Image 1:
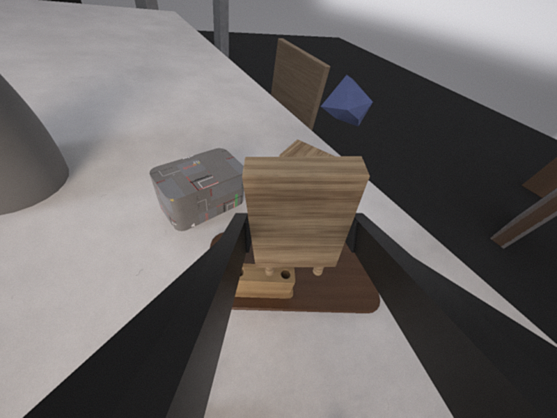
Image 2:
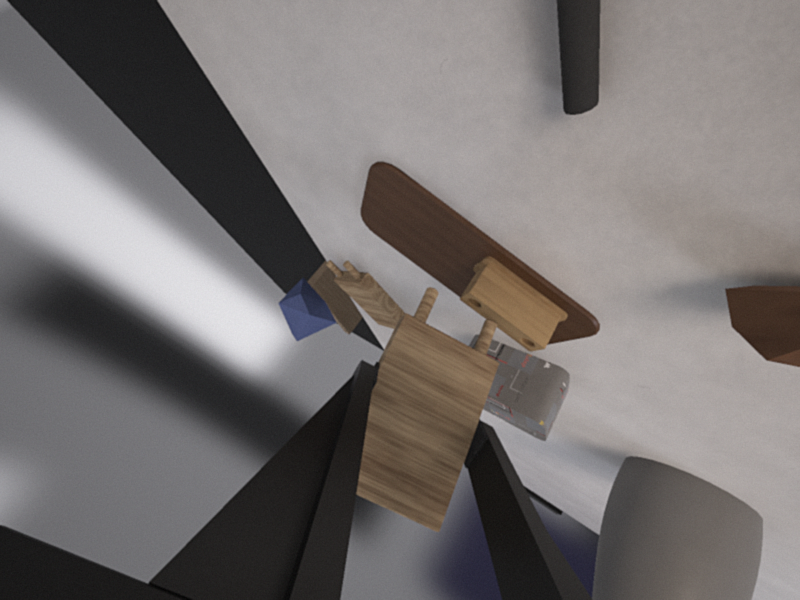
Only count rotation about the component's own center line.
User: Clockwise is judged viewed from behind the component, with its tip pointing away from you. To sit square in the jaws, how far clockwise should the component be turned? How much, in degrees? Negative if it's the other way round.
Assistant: 1
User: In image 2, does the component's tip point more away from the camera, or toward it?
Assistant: away
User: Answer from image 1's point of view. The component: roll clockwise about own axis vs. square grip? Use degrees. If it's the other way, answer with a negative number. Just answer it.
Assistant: -1
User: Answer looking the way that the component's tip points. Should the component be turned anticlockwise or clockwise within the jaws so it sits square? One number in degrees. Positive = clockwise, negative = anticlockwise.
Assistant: 1
